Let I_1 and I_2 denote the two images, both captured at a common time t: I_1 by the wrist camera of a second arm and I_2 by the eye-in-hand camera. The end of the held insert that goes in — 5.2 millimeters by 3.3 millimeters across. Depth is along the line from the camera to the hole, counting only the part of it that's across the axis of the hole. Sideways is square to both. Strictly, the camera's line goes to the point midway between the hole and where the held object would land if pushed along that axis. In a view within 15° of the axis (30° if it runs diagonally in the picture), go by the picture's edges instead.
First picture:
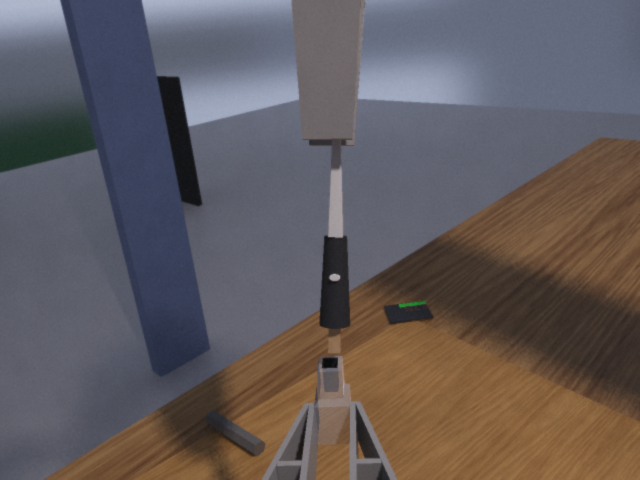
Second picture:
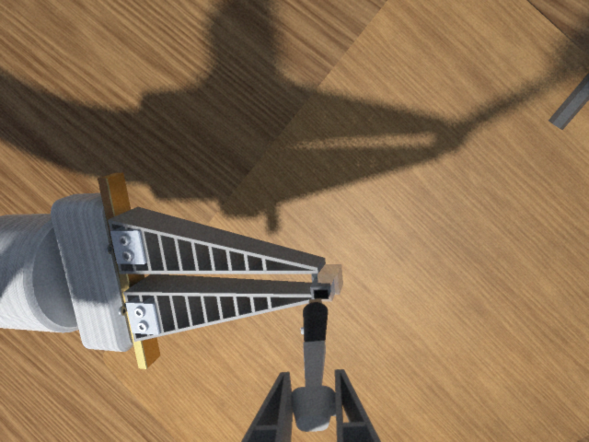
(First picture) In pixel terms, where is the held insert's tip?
(334, 351)
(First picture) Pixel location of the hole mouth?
(330, 362)
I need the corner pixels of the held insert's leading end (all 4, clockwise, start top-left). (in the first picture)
(329, 348), (340, 348), (340, 353), (328, 353)
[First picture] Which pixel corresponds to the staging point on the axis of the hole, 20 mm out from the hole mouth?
(324, 295)
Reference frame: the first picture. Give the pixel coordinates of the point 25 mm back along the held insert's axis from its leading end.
(335, 261)
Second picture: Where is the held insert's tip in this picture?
(315, 302)
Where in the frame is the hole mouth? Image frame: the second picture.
(321, 294)
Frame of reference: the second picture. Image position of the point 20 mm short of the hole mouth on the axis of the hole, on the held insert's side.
(311, 316)
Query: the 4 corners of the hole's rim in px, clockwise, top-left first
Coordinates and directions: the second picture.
(313, 290), (327, 290), (328, 298), (314, 298)
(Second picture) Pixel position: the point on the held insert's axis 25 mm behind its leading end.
(314, 335)
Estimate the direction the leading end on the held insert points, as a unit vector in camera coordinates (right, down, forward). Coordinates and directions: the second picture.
[0.05, -0.34, 0.94]
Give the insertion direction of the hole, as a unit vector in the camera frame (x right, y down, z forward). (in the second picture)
[0.23, -0.28, 0.93]
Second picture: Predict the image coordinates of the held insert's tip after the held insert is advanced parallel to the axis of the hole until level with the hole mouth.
(317, 297)
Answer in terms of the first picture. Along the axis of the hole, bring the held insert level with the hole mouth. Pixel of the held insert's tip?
(335, 365)
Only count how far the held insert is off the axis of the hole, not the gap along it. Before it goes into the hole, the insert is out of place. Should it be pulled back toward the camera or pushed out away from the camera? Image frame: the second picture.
Pulled back
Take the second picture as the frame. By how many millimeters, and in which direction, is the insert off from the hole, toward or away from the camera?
2 mm away from the camera
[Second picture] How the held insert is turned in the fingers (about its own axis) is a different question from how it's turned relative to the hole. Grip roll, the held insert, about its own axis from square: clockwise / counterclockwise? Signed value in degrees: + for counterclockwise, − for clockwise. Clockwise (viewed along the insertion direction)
2
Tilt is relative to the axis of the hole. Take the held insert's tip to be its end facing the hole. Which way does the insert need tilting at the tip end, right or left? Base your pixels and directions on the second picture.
Right
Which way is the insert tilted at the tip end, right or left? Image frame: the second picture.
Left
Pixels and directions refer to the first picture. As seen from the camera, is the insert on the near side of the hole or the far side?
near
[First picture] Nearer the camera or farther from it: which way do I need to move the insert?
Farther from it.
